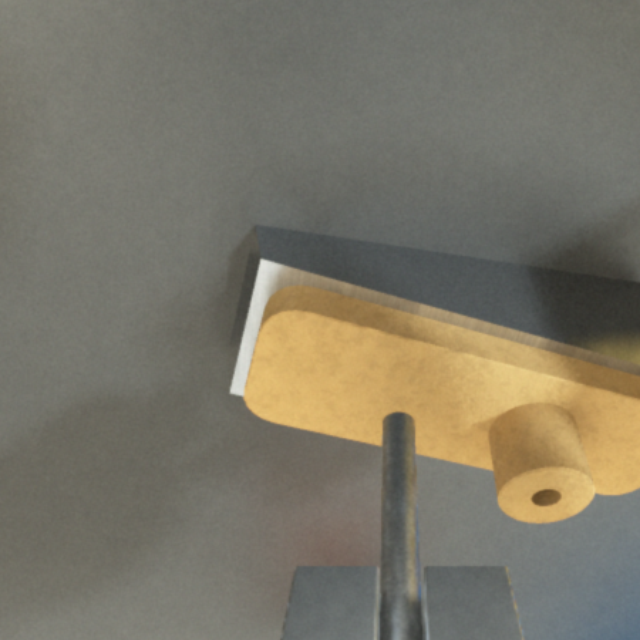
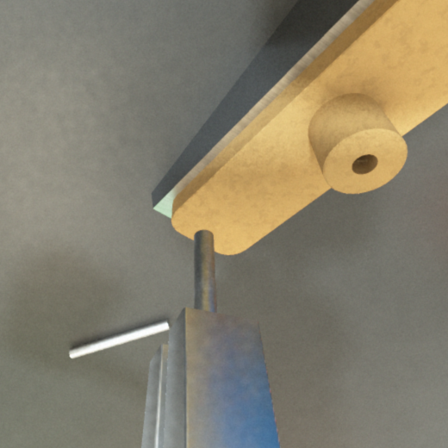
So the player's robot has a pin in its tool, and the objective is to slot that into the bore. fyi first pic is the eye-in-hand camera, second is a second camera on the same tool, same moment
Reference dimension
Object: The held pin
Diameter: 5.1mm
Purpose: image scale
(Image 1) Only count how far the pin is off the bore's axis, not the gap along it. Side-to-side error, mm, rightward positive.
-23.9 mm

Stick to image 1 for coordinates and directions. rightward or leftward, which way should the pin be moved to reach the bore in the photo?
rightward

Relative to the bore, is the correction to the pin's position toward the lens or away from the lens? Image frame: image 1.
Away from the lens

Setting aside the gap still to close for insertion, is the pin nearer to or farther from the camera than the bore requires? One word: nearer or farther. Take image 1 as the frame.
nearer
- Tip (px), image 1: [398, 422]
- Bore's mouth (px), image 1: [546, 497]
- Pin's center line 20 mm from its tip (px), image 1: [399, 534]
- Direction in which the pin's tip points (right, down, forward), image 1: [0.00, -0.70, 0.71]
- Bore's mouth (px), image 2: [364, 164]
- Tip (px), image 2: [203, 236]
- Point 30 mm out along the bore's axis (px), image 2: [419, 266]
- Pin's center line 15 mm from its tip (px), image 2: [205, 285]
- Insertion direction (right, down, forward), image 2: [0.00, -0.70, 0.72]
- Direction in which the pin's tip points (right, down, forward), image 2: [0.00, -0.70, 0.71]
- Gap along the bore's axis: 6.3 mm
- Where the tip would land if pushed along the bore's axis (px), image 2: [203, 218]
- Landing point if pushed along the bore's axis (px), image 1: [398, 394]

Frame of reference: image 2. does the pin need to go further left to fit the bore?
no
